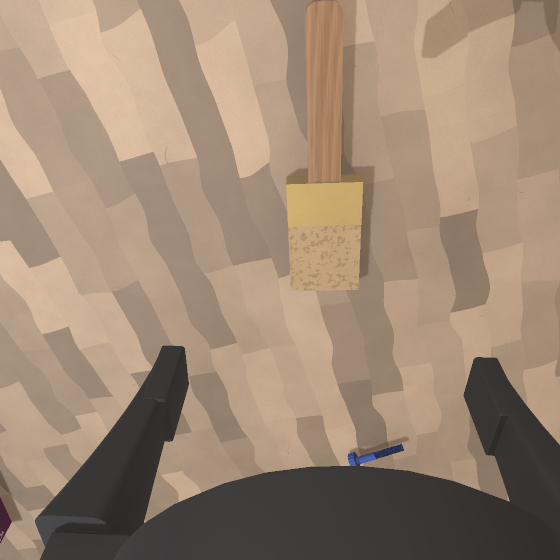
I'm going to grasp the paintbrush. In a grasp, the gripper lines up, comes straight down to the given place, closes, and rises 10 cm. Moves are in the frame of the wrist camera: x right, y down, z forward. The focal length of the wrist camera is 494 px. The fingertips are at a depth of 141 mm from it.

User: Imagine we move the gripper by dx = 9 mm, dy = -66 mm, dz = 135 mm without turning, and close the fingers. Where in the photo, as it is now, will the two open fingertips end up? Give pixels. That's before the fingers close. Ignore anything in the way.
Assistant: (249, 207) and (392, 211)

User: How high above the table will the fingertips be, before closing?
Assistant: 17 mm

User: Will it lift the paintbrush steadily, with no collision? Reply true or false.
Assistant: false
